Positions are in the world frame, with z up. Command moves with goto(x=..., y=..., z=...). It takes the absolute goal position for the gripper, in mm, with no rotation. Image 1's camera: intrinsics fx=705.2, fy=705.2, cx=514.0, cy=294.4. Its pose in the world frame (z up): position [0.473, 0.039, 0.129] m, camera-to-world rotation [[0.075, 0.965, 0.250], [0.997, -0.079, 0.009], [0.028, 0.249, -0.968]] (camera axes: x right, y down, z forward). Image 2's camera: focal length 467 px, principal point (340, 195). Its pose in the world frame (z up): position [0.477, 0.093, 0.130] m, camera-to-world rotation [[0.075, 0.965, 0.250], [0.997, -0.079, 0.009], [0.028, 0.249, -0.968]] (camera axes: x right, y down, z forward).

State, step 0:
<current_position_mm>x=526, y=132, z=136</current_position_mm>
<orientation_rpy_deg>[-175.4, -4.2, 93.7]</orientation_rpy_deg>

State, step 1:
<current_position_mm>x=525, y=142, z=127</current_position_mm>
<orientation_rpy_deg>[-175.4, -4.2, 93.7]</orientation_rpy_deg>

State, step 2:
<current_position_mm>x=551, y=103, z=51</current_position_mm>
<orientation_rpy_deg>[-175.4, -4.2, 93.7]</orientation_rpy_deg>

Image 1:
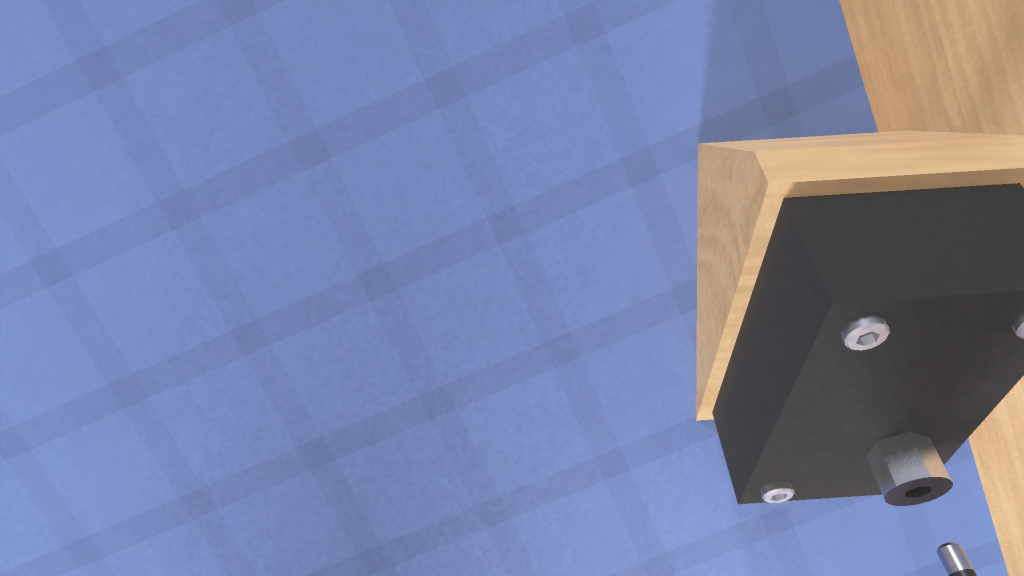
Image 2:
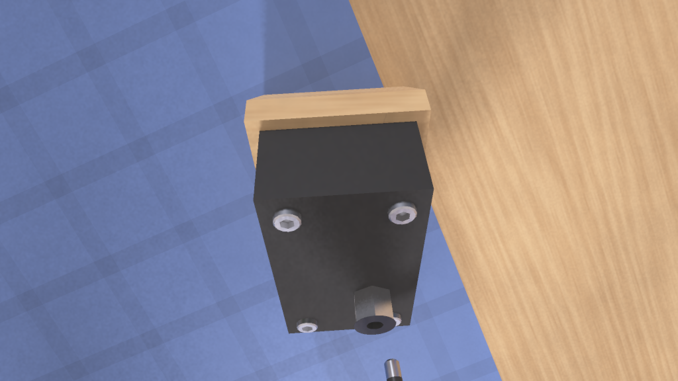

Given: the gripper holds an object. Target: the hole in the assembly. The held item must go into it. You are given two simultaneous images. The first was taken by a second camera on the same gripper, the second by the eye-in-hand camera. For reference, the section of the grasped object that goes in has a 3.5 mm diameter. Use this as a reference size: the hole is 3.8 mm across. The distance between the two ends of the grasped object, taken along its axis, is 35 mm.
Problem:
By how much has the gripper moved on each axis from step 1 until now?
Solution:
x=26, y=-39, z=-76

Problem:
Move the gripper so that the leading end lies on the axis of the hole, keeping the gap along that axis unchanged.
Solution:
goto(x=547, y=100, z=53)
